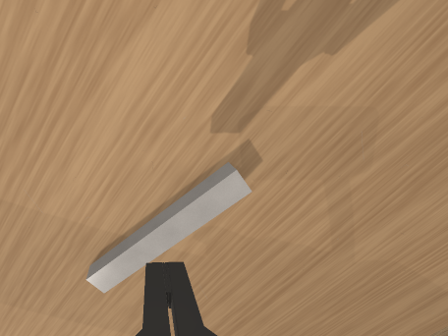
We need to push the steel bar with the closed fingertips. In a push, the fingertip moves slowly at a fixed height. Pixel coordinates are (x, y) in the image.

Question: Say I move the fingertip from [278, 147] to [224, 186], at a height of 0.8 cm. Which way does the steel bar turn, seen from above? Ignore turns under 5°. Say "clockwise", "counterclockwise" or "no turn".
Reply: no turn
